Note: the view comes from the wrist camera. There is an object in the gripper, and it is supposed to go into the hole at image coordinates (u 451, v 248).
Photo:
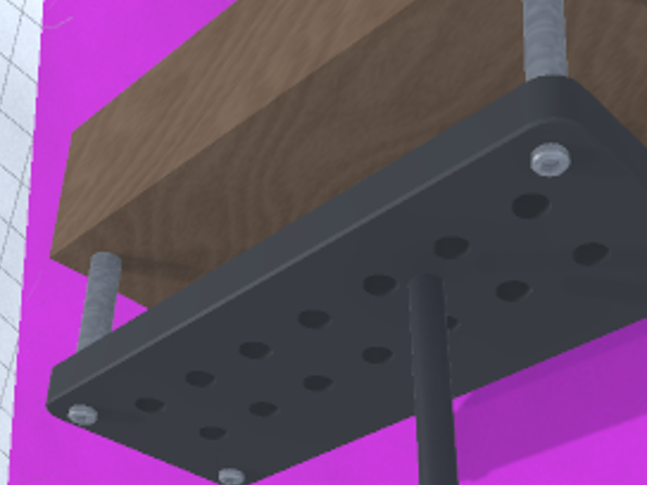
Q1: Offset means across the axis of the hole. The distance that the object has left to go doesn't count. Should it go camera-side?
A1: Yes.

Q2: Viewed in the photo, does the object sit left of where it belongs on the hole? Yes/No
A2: Yes

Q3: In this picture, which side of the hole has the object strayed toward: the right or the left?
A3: It has strayed toward the left.

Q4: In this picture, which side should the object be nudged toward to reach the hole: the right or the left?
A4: It should be nudged toward the right.

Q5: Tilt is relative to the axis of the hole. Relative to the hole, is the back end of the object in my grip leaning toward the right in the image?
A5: Yes

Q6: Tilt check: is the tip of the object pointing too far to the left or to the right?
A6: left
